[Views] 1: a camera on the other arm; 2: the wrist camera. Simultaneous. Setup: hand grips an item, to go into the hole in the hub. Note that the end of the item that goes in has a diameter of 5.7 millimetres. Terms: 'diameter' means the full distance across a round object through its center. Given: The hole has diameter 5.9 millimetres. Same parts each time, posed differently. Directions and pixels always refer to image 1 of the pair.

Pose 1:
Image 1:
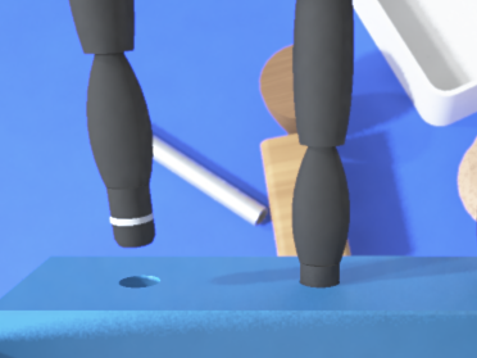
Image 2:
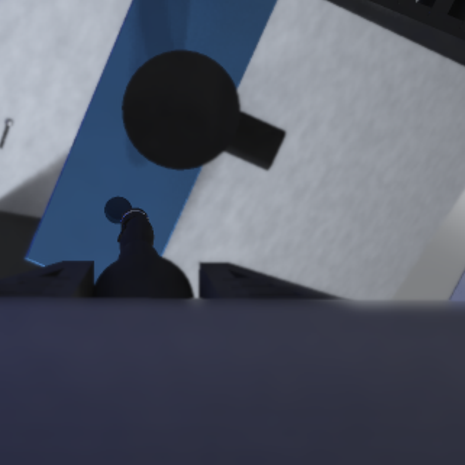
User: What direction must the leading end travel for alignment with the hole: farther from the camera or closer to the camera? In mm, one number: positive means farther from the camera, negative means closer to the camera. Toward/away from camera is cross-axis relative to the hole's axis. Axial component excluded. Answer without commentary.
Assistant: 3.6
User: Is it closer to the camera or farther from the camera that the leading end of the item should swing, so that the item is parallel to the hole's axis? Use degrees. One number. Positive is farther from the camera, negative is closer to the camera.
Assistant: -3
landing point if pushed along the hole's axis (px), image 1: (139, 289)
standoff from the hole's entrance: 6.7 mm

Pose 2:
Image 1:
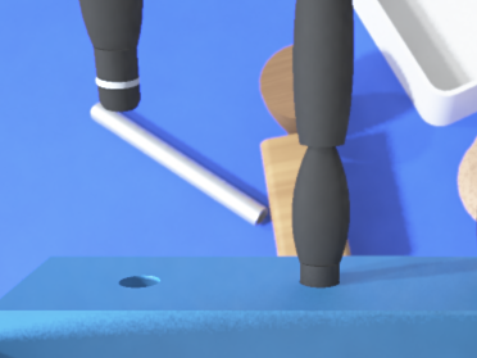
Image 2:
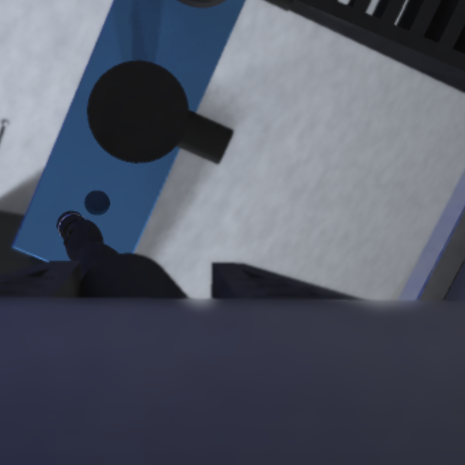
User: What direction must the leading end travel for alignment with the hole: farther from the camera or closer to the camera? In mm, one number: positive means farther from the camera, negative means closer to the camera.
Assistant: -3.7
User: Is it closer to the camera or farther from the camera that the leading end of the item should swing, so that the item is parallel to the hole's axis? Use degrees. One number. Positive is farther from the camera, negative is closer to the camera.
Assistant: -16
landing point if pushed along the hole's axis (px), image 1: (132, 274)
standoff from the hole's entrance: 24.4 mm

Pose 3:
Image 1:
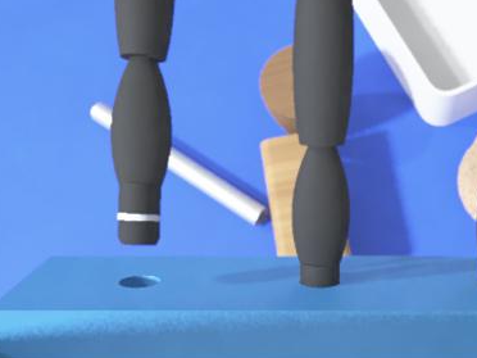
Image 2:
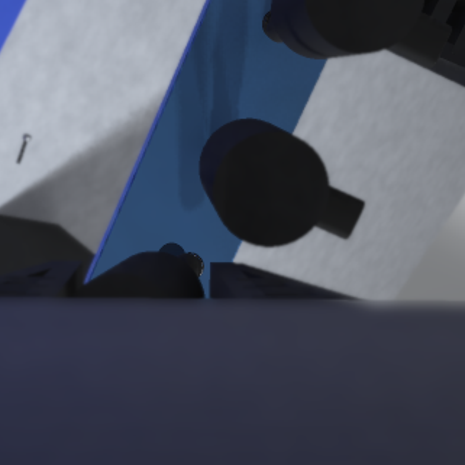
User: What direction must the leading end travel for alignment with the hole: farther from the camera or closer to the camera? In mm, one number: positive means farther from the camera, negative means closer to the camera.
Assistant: 3.7
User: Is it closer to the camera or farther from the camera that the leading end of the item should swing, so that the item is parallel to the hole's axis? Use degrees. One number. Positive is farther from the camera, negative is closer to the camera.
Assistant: 11
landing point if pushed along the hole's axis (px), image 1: (141, 289)
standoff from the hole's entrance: 6.4 mm

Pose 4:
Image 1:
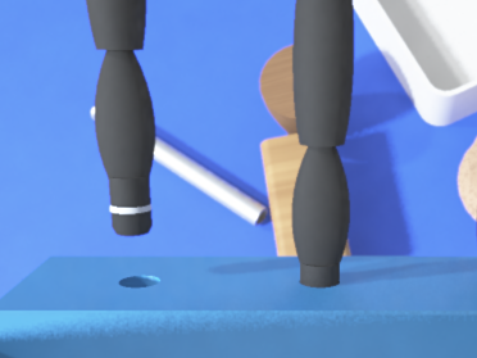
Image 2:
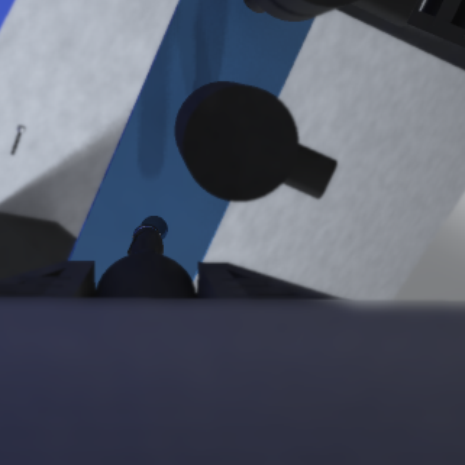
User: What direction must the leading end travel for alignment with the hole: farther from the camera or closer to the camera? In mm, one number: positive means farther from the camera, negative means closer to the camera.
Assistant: -1.5
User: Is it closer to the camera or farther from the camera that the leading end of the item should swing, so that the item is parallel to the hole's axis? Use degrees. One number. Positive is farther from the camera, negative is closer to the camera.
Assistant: 0
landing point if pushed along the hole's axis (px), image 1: (136, 278)
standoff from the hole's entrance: 6.9 mm

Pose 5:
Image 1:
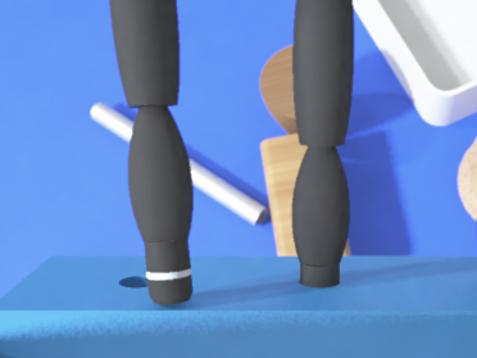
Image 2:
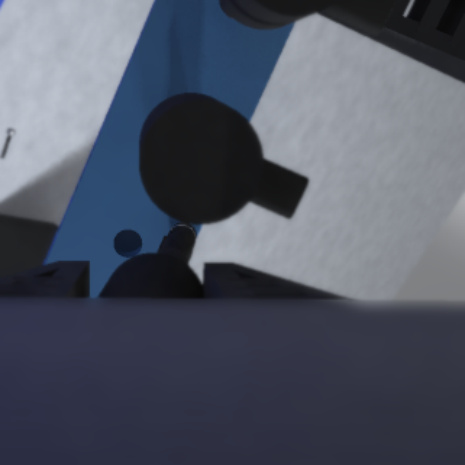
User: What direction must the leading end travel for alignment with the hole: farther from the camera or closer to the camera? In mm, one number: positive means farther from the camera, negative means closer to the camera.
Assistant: 10.7
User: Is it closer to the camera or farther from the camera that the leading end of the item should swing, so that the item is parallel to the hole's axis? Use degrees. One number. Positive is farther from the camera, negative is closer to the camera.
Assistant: 7
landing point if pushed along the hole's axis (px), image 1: (172, 303)
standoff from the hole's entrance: 0.5 mm

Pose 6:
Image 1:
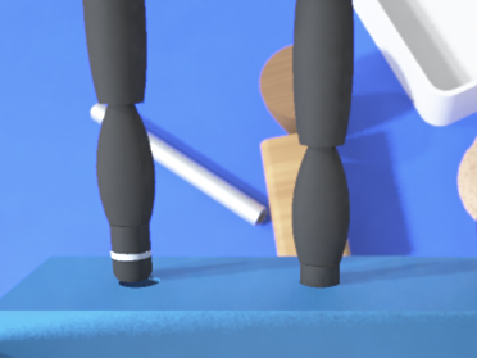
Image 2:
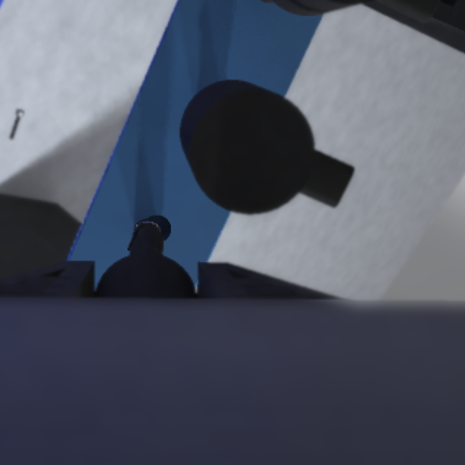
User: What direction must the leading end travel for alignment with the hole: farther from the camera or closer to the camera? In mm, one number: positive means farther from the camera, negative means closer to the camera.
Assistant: -1.8
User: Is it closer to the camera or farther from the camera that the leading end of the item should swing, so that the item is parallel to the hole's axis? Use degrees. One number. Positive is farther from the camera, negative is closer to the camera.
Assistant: 0
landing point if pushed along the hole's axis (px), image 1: (133, 278)
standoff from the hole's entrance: 0.2 mm
